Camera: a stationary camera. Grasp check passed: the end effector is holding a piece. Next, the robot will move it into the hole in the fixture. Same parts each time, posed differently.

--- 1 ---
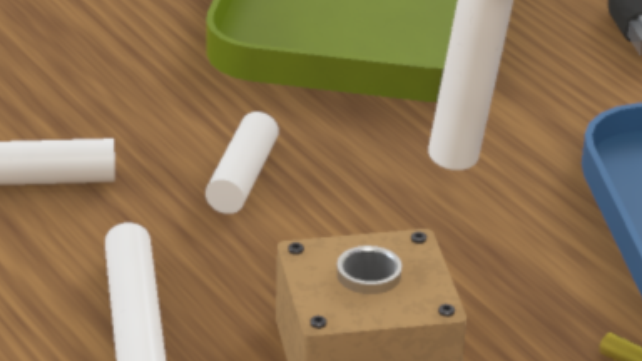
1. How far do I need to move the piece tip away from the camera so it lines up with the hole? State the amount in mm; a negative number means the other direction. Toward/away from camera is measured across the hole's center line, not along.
-6.0
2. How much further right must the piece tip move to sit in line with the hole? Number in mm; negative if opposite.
-23.4
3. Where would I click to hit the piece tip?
[453, 152]

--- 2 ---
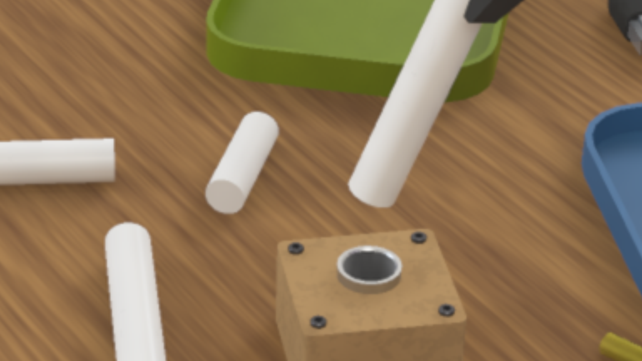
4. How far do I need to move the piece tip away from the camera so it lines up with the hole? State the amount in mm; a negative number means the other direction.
-4.9
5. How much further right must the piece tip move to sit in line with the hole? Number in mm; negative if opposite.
0.4
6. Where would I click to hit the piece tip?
[372, 191]

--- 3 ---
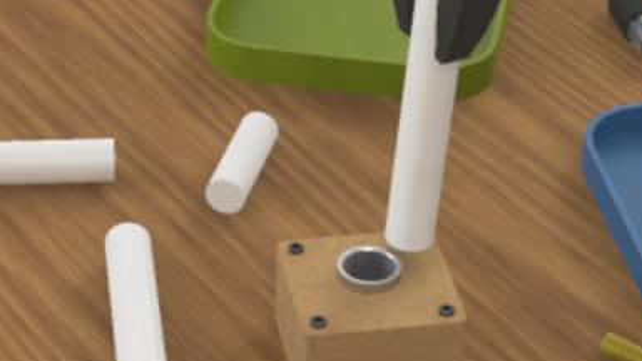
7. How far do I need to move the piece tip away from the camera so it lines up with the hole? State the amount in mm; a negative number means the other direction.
-13.5
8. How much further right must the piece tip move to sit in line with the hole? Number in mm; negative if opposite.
-11.8
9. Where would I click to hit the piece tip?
[409, 237]

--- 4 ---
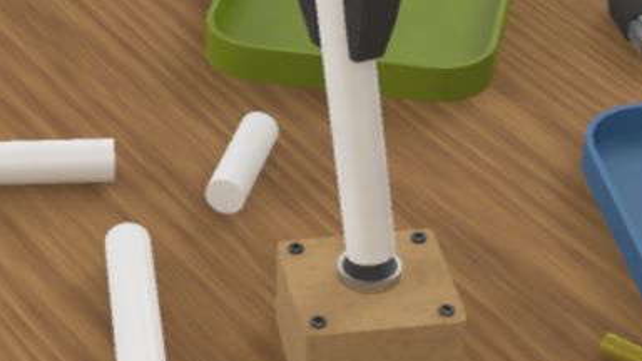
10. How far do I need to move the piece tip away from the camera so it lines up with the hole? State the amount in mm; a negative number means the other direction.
-1.6
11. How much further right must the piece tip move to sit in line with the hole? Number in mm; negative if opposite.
-0.4
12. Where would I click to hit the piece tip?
[371, 251]

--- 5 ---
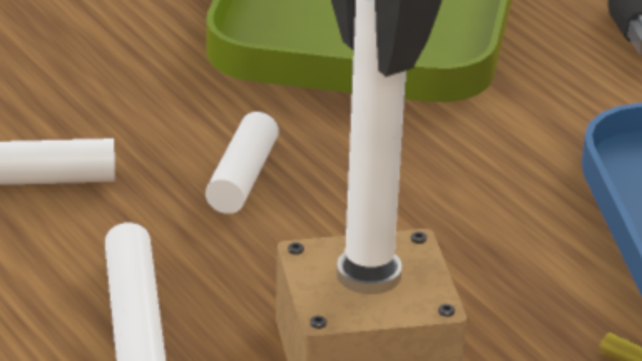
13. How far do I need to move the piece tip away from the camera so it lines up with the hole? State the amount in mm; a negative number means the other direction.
0.0
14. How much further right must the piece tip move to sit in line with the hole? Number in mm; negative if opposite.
0.0
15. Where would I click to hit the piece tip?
[370, 252]

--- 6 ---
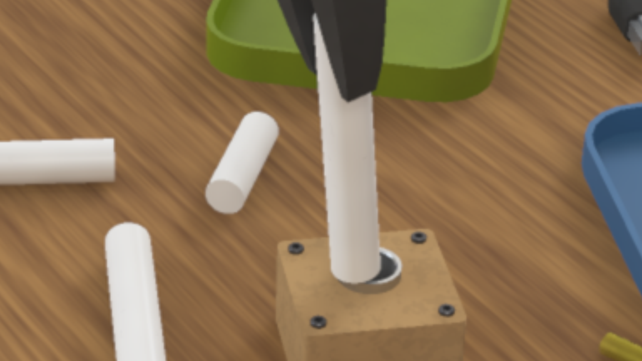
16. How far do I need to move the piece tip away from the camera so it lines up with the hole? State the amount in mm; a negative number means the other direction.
3.0
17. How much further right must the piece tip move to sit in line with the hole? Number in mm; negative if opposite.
4.2
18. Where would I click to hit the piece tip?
[355, 267]
